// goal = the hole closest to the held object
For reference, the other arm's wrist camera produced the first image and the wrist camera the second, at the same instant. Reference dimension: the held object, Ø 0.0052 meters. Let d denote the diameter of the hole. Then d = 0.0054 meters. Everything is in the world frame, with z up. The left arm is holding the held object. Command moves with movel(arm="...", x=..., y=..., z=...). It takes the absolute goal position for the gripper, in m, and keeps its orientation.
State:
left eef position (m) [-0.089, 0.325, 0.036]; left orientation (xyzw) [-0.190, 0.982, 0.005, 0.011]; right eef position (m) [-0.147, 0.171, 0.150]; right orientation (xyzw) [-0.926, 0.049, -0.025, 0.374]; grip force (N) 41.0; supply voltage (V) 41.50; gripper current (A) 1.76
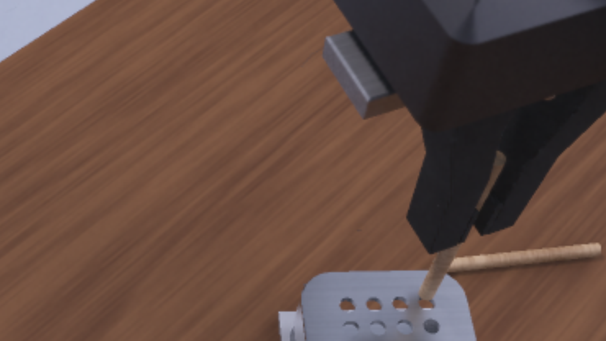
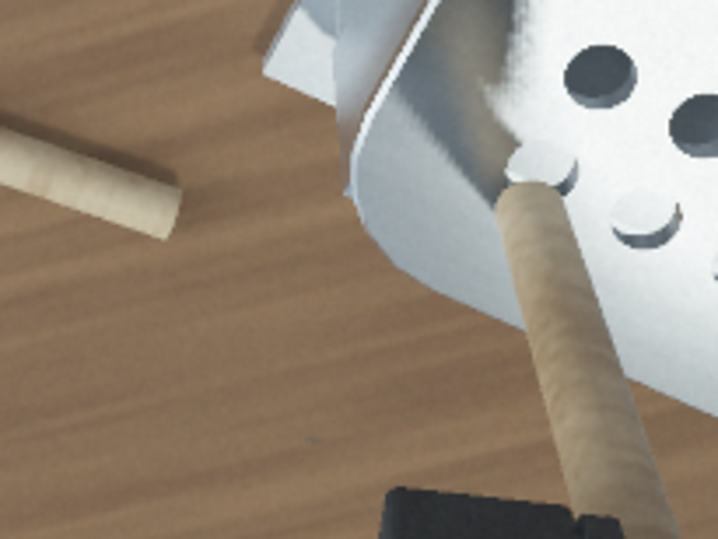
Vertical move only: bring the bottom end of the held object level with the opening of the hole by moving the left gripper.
movel(arm="left", x=-0.089, y=0.325, z=0.035)
